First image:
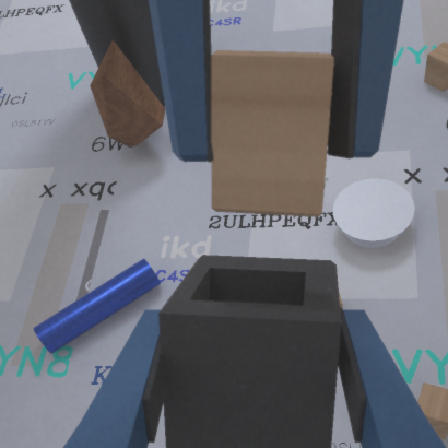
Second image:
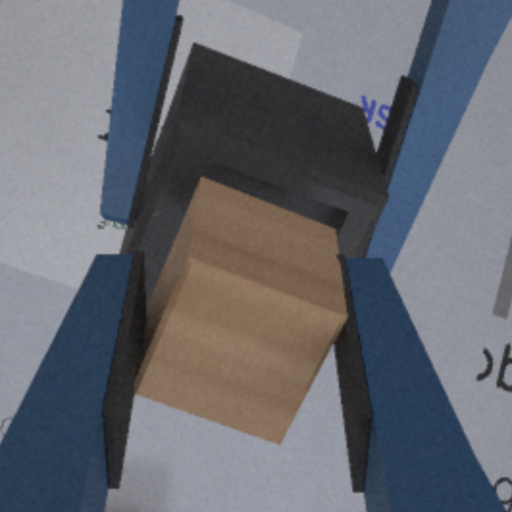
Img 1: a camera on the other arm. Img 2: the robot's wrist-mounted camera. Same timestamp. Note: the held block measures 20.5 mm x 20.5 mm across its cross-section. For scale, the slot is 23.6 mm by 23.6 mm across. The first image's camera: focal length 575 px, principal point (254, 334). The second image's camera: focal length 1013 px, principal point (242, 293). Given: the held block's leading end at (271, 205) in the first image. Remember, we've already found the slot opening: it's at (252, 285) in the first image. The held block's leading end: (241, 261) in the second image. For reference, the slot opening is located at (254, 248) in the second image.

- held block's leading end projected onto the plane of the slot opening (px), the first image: (269, 294)
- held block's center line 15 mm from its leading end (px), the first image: (274, 126)
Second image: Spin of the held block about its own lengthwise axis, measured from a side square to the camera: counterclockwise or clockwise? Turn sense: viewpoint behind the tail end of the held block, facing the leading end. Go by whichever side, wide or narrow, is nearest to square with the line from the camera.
clockwise
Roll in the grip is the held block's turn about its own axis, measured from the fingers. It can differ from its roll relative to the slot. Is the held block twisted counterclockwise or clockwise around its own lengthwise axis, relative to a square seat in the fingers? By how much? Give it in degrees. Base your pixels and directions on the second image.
21° clockwise
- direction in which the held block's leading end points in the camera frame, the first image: [-0.03, 0.92, 0.40]
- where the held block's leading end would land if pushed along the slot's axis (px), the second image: (243, 208)
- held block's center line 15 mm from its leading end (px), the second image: (238, 310)
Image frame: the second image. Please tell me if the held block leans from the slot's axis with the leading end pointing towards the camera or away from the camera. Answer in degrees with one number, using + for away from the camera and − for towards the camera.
0
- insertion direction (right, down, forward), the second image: [0.01, -0.47, 0.88]
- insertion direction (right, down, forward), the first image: [-0.02, 0.92, 0.39]
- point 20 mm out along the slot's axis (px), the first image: (253, 194)
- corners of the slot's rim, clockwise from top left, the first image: (209, 267), (306, 272), (303, 305), (189, 300)
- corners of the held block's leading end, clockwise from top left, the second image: (204, 181), (328, 229), (276, 335), (158, 291)
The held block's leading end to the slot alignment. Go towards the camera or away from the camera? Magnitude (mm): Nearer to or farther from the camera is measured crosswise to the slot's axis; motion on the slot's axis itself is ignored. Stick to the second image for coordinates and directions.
7 mm away
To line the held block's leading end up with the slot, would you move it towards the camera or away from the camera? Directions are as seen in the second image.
away
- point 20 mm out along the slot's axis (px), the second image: (254, 307)
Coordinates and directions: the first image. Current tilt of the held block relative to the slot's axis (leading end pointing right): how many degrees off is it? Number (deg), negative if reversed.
-1
